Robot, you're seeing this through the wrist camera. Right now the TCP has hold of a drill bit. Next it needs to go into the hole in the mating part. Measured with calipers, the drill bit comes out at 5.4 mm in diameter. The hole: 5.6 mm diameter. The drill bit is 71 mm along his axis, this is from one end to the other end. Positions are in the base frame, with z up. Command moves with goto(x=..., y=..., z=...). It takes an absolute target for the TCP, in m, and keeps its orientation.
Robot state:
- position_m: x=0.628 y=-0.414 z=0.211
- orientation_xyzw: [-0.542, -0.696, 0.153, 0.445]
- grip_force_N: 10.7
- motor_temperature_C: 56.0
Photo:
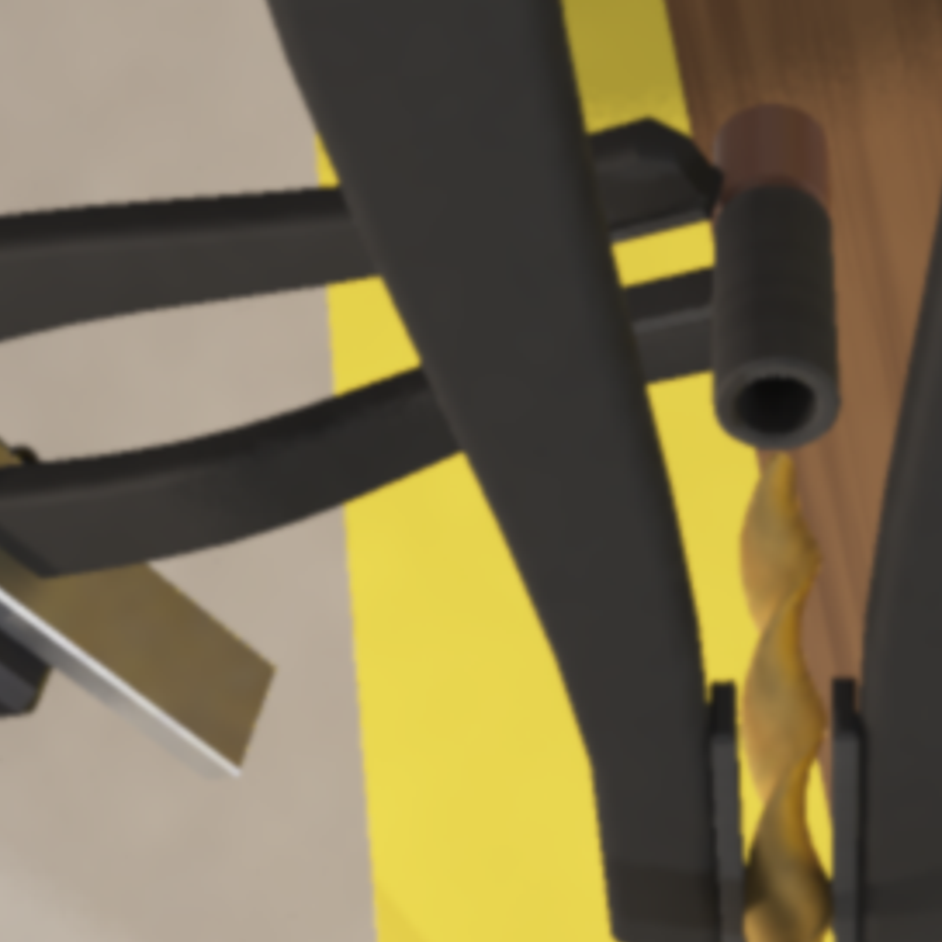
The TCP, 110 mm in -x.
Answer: goto(x=0.518, y=-0.414, z=0.211)
